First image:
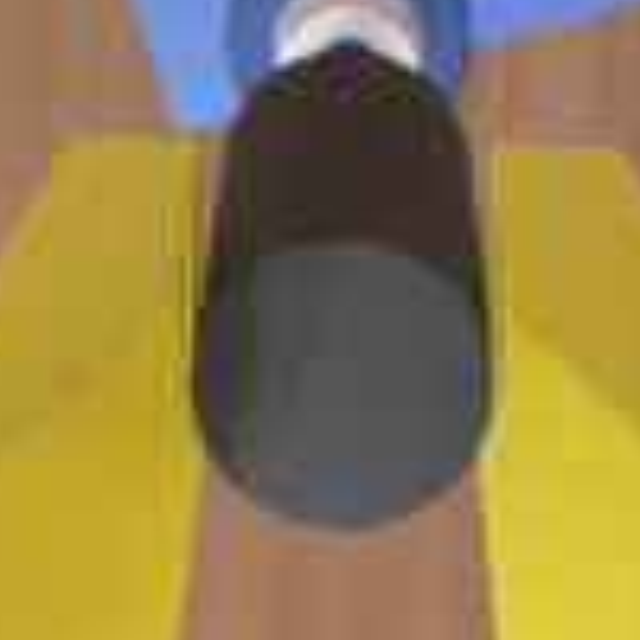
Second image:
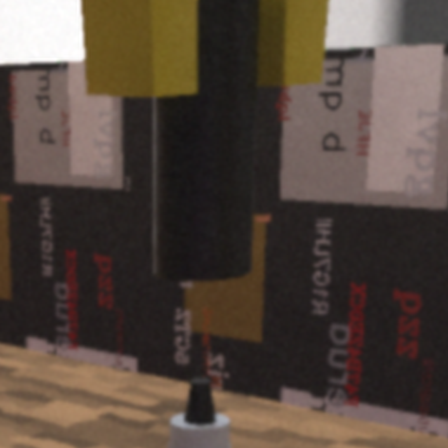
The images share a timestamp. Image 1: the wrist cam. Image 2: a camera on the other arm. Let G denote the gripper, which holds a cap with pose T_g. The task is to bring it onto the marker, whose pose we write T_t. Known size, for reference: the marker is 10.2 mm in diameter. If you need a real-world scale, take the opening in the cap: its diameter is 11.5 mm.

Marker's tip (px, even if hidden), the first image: (347,98)
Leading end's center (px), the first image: (346,167)
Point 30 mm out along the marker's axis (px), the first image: (345,229)
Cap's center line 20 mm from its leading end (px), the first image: (344,264)
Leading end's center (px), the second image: (202,272)
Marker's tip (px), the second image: (200,381)
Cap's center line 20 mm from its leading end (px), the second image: (204,134)
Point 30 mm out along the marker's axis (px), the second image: (203,182)
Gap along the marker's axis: 16.8 mm
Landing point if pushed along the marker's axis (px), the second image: (200,381)
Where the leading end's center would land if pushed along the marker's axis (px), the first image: (347,98)
